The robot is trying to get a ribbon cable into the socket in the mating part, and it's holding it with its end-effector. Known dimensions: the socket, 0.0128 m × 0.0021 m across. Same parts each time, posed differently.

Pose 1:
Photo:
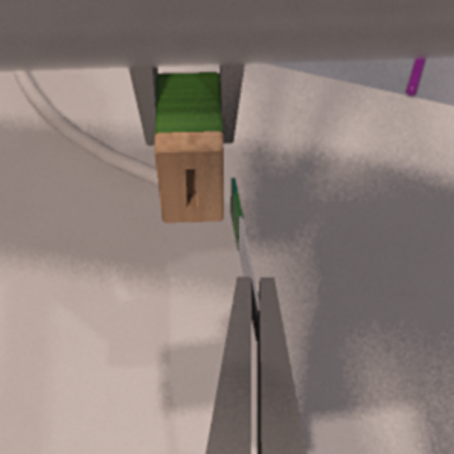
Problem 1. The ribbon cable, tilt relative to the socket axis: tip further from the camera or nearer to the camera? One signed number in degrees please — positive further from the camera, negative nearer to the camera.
-1
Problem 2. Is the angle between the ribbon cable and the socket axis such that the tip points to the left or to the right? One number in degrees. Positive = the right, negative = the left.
-6
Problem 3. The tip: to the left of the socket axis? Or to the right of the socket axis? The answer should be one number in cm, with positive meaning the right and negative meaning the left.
+0.88
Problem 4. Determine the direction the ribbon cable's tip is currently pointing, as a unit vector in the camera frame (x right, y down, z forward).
[-0.15, -0.81, 0.57]
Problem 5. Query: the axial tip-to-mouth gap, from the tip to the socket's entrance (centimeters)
0.66 cm

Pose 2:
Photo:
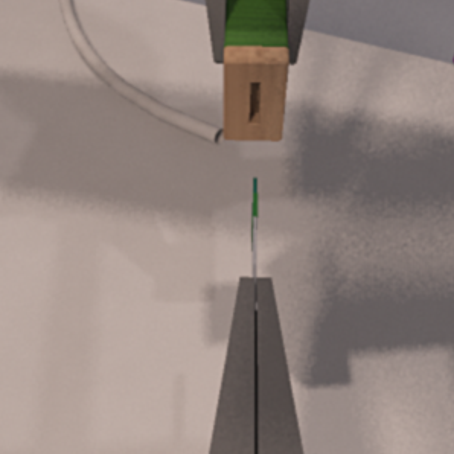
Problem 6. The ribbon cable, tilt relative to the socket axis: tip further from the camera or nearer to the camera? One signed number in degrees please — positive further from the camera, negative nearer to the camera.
0
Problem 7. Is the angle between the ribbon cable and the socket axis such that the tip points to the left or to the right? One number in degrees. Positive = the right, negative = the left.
0
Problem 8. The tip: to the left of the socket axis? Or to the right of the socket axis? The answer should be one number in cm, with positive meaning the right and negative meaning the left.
0.00
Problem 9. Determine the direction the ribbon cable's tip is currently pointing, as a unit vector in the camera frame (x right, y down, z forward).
[0.02, -0.81, 0.59]
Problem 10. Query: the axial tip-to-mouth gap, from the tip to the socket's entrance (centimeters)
2.68 cm
